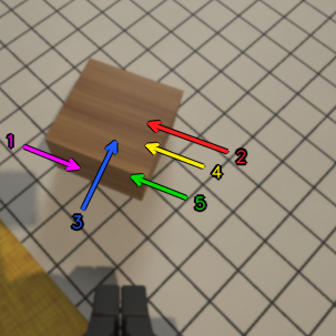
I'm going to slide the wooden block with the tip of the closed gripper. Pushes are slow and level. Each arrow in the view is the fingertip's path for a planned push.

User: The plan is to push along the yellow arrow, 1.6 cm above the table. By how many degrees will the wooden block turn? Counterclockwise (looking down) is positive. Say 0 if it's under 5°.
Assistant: 0
